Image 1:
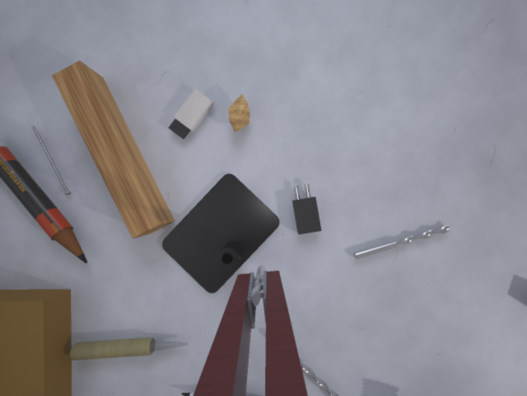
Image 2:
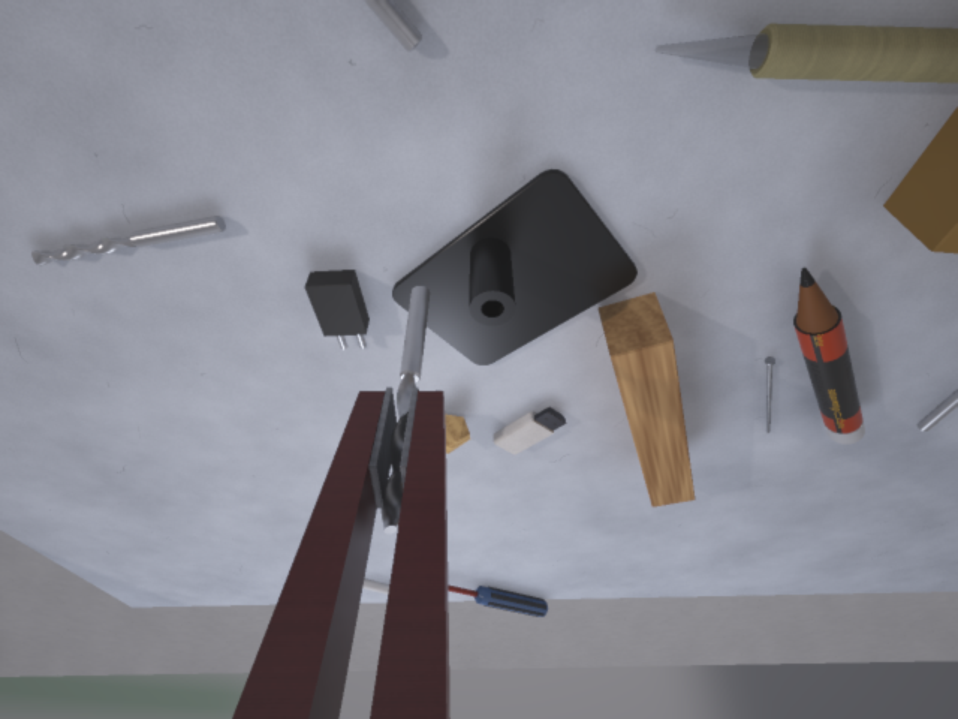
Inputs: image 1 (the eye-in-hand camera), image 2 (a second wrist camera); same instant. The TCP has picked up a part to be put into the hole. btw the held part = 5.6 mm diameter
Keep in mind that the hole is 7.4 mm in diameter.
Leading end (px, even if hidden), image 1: (261, 269)
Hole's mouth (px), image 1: (227, 258)
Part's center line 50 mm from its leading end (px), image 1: (258, 286)
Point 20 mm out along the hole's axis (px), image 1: (221, 265)
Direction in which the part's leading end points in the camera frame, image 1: [0.02, 0.10, 1.00]
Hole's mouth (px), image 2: (492, 309)
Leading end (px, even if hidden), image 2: (421, 291)
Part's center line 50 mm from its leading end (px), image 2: (402, 438)
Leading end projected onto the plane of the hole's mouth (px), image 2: (421, 287)
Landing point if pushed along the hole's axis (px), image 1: (261, 268)
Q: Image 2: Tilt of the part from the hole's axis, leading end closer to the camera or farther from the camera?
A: Closer
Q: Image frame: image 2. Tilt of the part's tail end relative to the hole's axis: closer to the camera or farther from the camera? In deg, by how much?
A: Farther, 5°
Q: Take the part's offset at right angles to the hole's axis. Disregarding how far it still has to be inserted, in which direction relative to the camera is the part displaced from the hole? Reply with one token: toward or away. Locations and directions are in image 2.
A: toward
